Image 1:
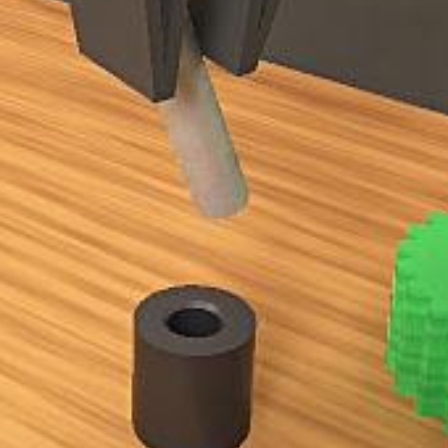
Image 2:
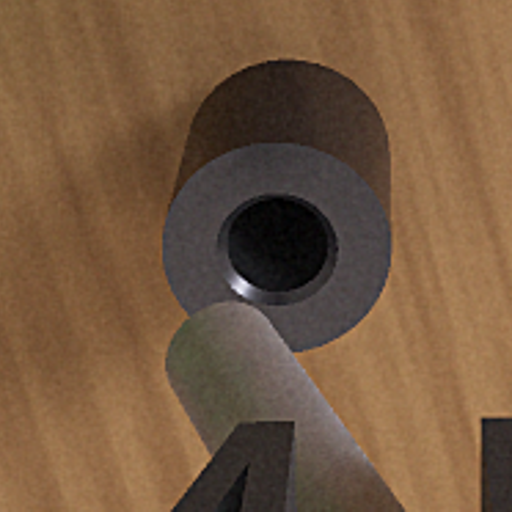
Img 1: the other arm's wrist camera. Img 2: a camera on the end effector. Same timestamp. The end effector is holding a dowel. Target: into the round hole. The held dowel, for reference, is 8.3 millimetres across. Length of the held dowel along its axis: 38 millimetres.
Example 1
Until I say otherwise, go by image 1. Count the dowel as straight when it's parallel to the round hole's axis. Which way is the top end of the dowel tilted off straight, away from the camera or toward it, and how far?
Toward the camera, 15 degrees

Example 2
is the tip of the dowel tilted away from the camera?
yes

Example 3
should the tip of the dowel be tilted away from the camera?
no

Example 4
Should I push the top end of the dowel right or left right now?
Right

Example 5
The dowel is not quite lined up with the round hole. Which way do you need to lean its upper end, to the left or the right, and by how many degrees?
To the right, 17°

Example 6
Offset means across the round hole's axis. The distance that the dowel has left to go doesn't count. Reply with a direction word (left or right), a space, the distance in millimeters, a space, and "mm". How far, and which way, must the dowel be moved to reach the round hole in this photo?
left 3.5 mm
